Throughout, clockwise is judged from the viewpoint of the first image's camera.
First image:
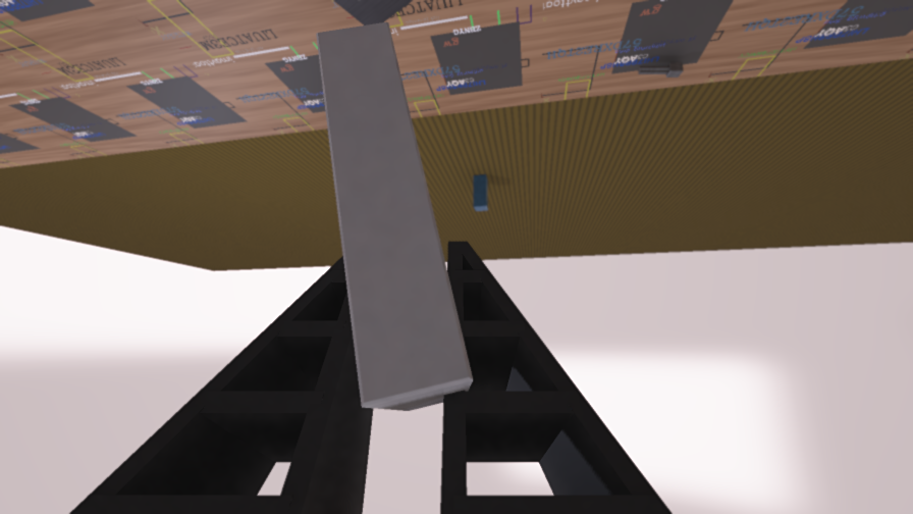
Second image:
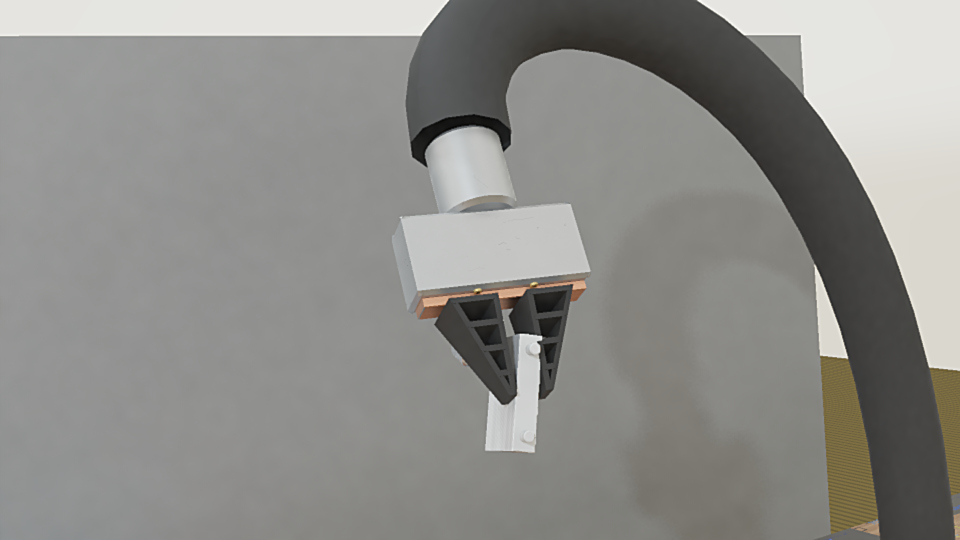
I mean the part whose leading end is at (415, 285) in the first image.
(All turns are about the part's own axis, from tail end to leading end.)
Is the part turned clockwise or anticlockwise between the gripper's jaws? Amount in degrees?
13° anticlockwise
